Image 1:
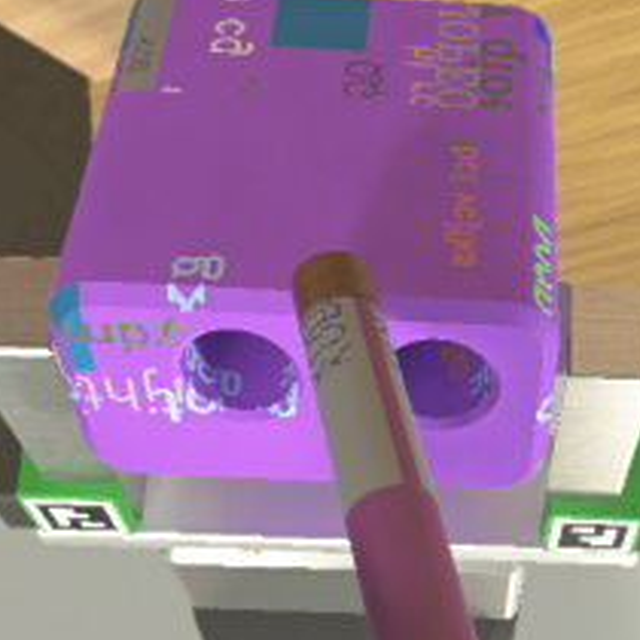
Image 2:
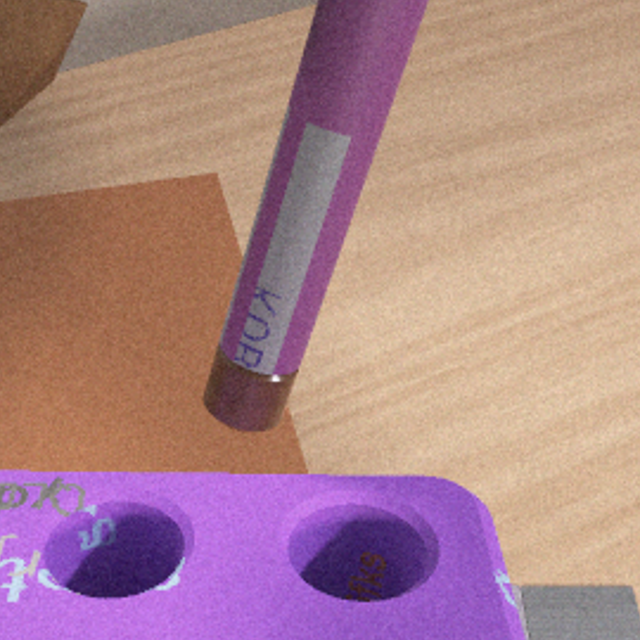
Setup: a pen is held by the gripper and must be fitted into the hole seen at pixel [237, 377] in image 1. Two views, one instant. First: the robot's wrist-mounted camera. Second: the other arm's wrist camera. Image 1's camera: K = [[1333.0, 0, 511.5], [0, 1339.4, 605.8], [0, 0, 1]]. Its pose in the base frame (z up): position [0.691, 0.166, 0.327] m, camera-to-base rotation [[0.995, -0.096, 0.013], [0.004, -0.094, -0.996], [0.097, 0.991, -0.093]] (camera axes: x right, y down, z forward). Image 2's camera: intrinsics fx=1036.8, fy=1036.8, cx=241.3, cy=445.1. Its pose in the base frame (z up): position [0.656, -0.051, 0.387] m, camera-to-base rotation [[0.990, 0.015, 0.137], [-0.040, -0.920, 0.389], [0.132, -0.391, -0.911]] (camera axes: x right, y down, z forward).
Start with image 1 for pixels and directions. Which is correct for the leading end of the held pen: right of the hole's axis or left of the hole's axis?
right

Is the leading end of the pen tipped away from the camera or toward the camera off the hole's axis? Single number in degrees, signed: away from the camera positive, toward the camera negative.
4

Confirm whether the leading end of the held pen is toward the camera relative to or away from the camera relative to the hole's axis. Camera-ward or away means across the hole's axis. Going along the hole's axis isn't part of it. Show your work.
Image 1: leading end at (330, 278), hole at (237, 377)
Image 2: leading end at (240, 412), hole at (114, 539)
Let g be the gap along the axis, d the offset away from image 1's camera, and s the offset to the right in image 1
s ≈ 10.2 mm
In image 1 it looks -14.1 mm out along the axis: 0.73 g + 0.68 d - 0.02 s = -14.1
In image 2 it looks 14.4 mm out along the axis: 0.73 g - 0.64 d - 0.23 s = 14.4
Solving: g = 2.6 mm, d = -23.2 mm
So: toward

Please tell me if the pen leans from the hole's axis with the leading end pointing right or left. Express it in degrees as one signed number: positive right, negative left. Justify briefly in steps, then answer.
Leading end at (330, 278)
50 mm back along its center line: (412, 595)
If it were straight, that would be at (292, 610)
The difference has a component of 114.9 px right
At about 9.63 px/mm, that's 114.9 / 9.63 = 11.9 mm
Its back end leans asin(11.9 / 50) = 14° that way, so its leading end points left
So: -14
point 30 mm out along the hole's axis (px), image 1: (209, 551)
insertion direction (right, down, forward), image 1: [0.00, -0.83, 0.56]
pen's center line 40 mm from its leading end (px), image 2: (337, 109)
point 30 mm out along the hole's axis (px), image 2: (92, 308)
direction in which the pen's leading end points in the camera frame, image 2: [-0.26, 0.78, 0.58]
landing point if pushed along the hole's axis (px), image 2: (240, 428)
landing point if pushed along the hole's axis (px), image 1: (332, 264)

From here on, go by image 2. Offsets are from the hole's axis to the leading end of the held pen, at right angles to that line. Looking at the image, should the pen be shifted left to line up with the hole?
Yes

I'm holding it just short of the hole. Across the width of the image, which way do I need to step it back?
To the left.

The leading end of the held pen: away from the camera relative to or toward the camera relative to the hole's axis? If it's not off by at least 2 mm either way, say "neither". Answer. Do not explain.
away
